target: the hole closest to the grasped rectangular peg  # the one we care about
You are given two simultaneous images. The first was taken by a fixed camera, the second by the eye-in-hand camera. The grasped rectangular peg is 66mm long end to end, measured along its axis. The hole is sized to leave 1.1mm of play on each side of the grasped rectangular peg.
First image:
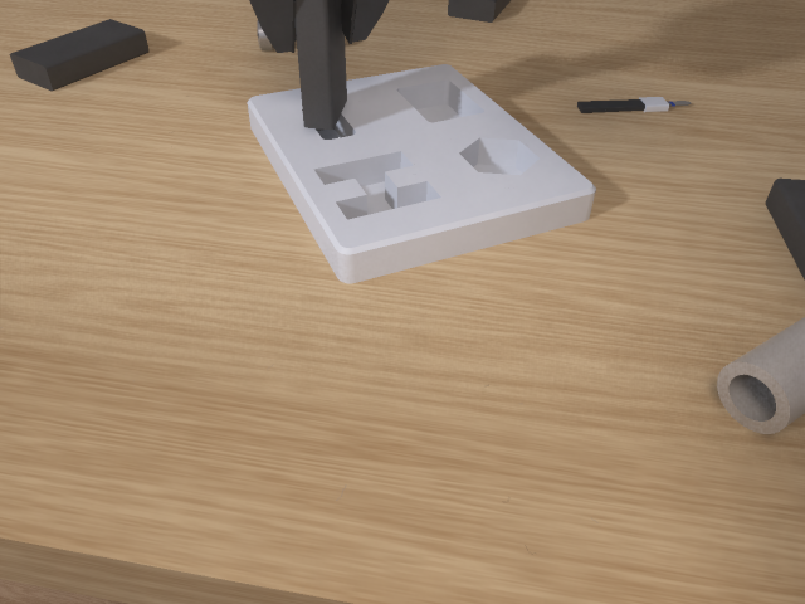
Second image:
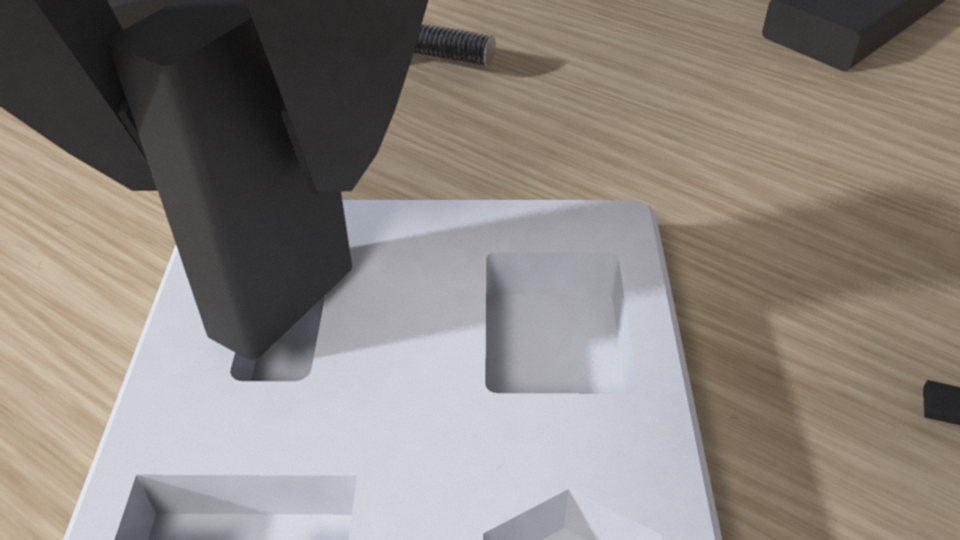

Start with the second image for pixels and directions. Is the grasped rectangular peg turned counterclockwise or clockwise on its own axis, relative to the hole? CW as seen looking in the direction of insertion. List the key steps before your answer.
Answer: Across its tip, its midline runs from (227, 348) to (331, 253)
Matched to the hole, that would run from (268, 358) to (294, 246)
So it's rolled about 32° clockwise
Answer: clockwise
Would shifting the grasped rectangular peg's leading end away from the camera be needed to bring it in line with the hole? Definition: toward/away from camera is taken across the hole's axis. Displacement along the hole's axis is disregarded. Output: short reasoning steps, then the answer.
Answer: The second image: tip at (282, 298), hole at (283, 316)
The first image: tip at (326, 112), hole at (328, 120)
Let g be the gap along the axis, d the offset away from the second image's camera, and s the offset to the right in the second image
s ≈ 0.7 mm
In the second image it looks 3.8 mm out along the axis: 0.7 g + 0.72 d = 3.8
In the first image it looks -0.7 mm across the axis (right is positive): -0.6 d + 0.8 s = -0.7
Solving: g = 3.3 mm, d = 2.1 mm
Answer: no
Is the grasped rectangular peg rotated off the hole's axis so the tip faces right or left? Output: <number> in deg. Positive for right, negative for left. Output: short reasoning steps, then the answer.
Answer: Tip at (282, 298)
50 mm back along its center line: (234, 96)
If it were straight, that would be at (234, 96)
The difference has a component of 0.0 px right
At about 6.0 px/mm, that's 0.0 / 6.0 = 0.0 mm
Its top leans asin(0.0 / 50) = 0° that way
Answer: 0
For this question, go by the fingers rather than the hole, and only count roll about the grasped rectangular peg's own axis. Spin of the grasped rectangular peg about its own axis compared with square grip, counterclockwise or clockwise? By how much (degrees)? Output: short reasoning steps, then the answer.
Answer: Across its tip, its midline runs from (227, 348) to (331, 253)
Square in the fingers, that would run from (268, 358) to (294, 246)
So it's rolled about 32° clockwise
Answer: clockwise, 32 deg
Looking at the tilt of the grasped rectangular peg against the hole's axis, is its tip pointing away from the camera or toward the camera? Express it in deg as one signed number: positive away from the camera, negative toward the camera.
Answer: 0
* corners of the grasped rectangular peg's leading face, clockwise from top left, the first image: (319, 96), (348, 98), (333, 130), (302, 127)
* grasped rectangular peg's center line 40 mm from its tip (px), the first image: (320, 25)
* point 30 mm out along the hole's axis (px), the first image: (324, 57)
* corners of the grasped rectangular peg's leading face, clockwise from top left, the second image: (202, 334), (306, 242), (356, 265), (253, 362)
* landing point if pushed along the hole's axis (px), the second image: (284, 309)
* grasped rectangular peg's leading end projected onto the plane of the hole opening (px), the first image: (326, 118)
